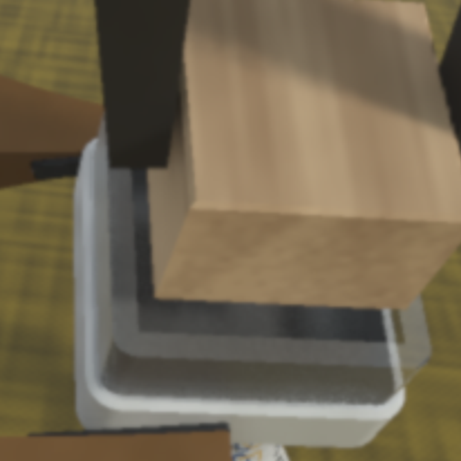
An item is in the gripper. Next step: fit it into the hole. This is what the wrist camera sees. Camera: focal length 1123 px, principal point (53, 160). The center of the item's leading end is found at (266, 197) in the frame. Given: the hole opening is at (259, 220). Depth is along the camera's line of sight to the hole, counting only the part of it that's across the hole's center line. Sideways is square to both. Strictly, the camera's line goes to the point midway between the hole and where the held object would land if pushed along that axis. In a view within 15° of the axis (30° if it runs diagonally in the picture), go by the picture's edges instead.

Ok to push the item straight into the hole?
Yes. It's lined up and straight, so push it straight in.
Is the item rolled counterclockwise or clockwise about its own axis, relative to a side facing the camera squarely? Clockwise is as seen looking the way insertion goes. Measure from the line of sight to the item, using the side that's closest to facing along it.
Counterclockwise
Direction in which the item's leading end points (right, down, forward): [-0.10, 0.55, 0.83]
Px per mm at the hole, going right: 8.2
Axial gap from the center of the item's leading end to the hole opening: 4.4 mm
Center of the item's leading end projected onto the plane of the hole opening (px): (257, 215)
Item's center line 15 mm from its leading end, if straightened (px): (301, 126)
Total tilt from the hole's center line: 0°
